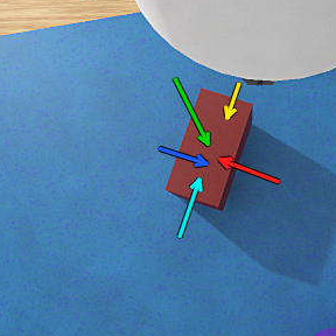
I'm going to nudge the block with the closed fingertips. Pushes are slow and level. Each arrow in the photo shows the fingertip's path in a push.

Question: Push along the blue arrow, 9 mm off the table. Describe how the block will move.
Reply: It slides, and turns counterclockwise by about 20° (seen from above).
